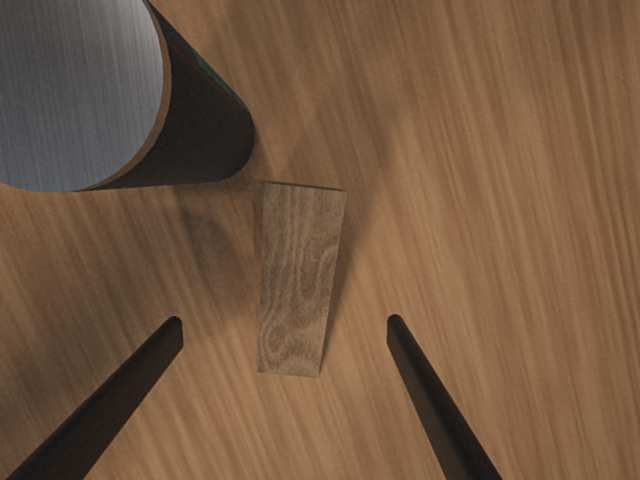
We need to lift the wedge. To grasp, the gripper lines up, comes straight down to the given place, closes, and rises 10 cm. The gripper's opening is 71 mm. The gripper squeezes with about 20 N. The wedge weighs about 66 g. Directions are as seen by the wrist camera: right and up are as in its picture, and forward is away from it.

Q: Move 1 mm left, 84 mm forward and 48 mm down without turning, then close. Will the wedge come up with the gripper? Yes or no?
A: No

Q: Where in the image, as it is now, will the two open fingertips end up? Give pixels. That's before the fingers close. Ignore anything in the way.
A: [234, 382] and [359, 381]

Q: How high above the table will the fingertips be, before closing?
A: 18 mm

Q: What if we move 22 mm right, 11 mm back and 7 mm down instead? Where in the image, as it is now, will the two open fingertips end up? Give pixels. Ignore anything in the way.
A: [239, 362] and [460, 360]

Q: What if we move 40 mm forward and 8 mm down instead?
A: [214, 329] and [371, 328]

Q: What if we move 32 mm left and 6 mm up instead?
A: [90, 315] and [294, 313]

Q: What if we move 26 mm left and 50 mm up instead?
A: [109, 189] and [312, 188]

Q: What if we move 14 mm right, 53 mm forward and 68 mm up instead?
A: [251, 166] and [396, 166]
